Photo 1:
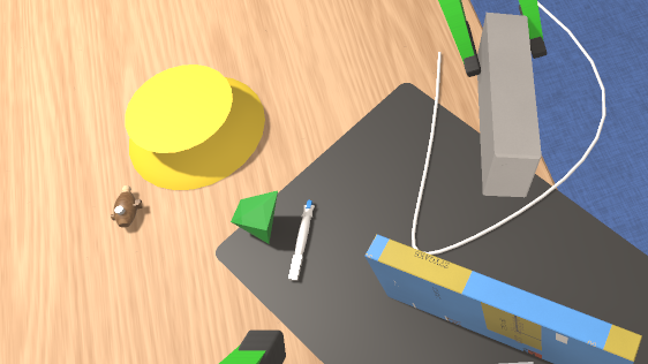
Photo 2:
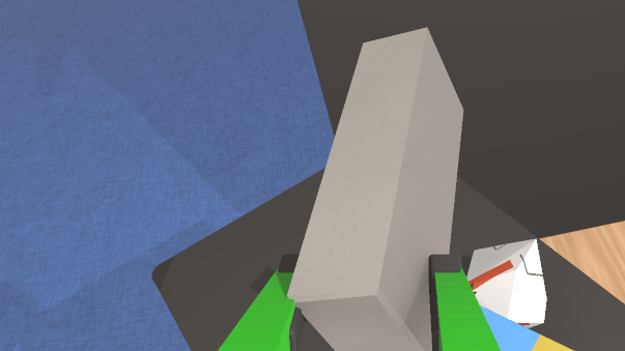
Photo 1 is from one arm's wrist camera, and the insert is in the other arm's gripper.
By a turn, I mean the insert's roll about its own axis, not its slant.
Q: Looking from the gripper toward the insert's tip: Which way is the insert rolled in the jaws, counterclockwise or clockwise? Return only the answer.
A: counterclockwise

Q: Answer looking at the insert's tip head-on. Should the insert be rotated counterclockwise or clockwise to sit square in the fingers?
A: counterclockwise
